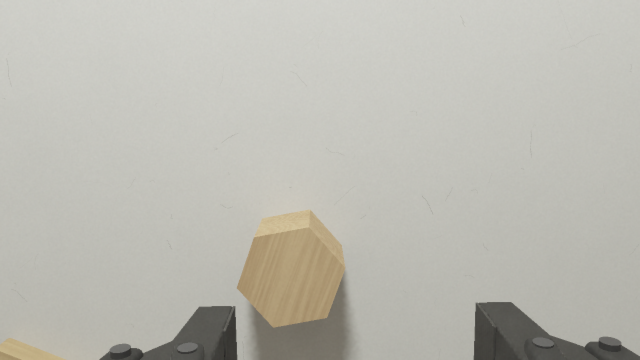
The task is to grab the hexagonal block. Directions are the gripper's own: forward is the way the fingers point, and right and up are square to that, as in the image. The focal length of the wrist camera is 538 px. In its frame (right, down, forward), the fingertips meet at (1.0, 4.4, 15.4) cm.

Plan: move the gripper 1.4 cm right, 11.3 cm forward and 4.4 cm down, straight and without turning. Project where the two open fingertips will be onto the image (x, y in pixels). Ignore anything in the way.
(300, 318) and (434, 316)

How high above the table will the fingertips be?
4.8 cm

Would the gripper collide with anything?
No

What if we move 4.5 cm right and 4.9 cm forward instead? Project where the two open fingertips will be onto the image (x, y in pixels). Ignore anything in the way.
(376, 275) and (557, 273)

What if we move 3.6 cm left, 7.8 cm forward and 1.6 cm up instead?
(177, 218) and (338, 216)
